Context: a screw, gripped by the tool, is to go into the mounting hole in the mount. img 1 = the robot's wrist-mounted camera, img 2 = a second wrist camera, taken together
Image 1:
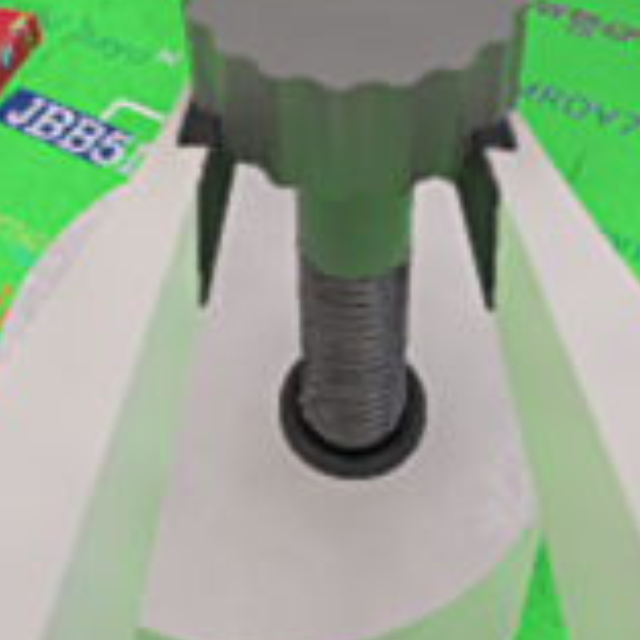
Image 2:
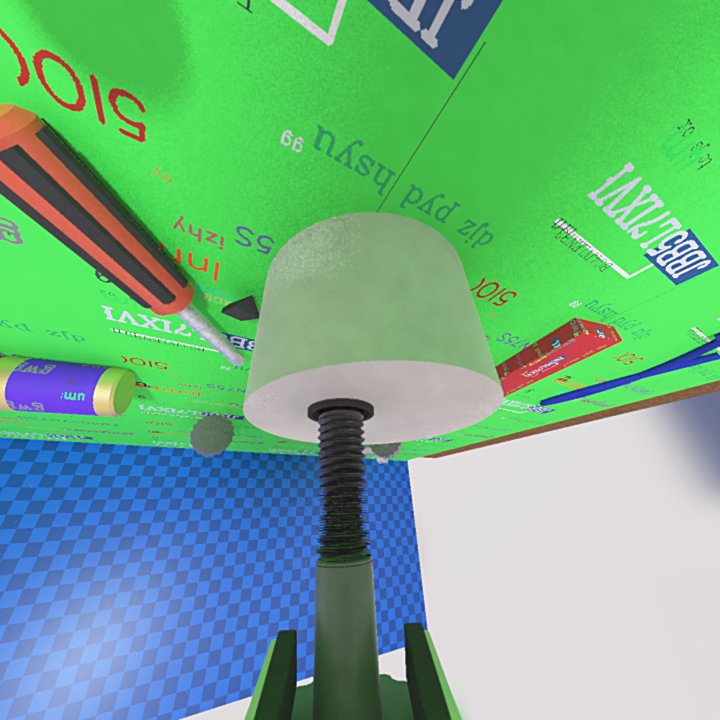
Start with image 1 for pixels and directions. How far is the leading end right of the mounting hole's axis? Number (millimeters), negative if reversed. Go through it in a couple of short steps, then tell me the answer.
Leading end at (353, 402), mounting hole at (353, 402)
Gap along the axis ≈ 0.3 mm
Pushed straight in, it lands at (353, 402)
Its miss has a component of 0.2 px right
Scale that way ≈ 5.13 px/mm
Offset = 0.2 / 5.13 = 0.0 mm
Answer: 0.0

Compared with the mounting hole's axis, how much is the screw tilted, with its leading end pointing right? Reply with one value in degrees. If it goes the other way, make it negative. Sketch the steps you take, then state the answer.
Leading end at (353, 402)
50 mm back along its center line: (353, 234)
If it were straight, that would be at (358, 235)
The difference has a component of 5.1 px left
At about 5.98 px/mm, that's 5.1 / 5.98 = 0.9 mm
Its back end leans asin(0.9 / 50) = 1° that way, so its leading end points right
Answer: +1

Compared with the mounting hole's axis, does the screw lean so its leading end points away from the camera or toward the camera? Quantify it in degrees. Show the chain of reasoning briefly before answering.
If it were straight, the screw would be seen about 32° from end-on
It's seen about 32° from end-on
Its back end leans 32 - 32 = 0°
Answer: 0 degrees
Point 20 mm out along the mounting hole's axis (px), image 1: (355, 341)
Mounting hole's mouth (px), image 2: (341, 415)
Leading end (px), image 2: (340, 416)
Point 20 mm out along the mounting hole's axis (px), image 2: (341, 464)
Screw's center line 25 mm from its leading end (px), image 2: (342, 478)
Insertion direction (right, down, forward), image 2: [-0.04, -0.87, 0.50]
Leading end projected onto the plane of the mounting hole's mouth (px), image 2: (340, 415)
